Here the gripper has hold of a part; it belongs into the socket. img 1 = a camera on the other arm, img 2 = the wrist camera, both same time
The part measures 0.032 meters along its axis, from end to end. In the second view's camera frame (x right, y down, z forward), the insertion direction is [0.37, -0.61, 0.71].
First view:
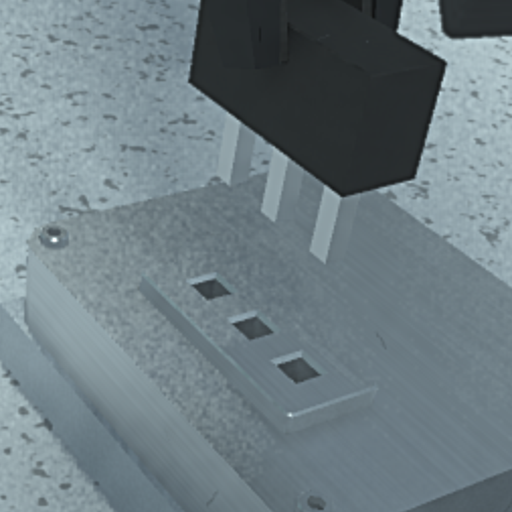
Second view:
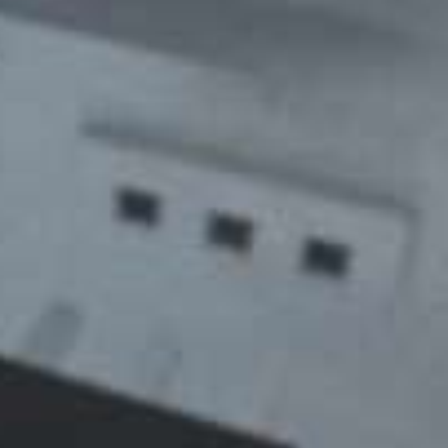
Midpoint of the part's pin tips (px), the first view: x=277, y=214
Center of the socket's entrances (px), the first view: x=253, y=324
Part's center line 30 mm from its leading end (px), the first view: x=316, y=29
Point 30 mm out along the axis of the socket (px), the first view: x=287, y=162
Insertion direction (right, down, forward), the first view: [-0.07, 0.80, 0.59]
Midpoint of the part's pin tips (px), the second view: x=166, y=343
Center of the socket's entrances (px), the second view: x=229, y=235
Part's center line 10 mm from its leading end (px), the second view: x=134, y=404
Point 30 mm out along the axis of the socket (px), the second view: x=143, y=400
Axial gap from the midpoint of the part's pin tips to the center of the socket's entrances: 21.3 mm
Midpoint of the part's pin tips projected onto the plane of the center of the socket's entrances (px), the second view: x=225, y=232
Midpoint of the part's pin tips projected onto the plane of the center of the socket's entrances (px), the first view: x=254, y=326
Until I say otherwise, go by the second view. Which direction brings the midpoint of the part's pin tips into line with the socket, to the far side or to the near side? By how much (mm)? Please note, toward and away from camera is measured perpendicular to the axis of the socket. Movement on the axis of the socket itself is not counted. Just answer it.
Far side, 0.2 mm
